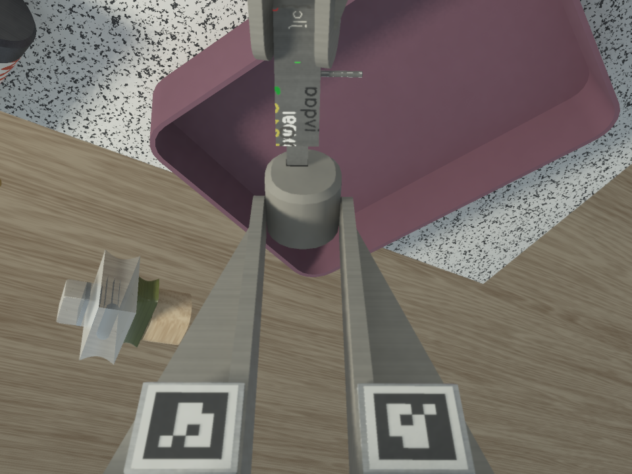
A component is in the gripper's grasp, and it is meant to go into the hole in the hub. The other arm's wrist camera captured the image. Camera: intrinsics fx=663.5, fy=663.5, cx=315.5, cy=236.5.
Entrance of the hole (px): (297, 162)
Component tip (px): (297, 162)
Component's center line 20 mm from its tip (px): (297, 89)
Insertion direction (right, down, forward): [-0.02, 0.71, 0.70]
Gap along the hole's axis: 0 mm
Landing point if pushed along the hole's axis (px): (297, 162)
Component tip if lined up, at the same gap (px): (297, 162)
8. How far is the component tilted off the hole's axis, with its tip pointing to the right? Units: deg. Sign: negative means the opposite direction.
0
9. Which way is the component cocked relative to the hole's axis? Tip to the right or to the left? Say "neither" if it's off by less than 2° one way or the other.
neither
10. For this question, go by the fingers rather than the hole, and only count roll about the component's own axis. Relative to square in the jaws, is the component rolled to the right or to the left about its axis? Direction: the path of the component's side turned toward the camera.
Right
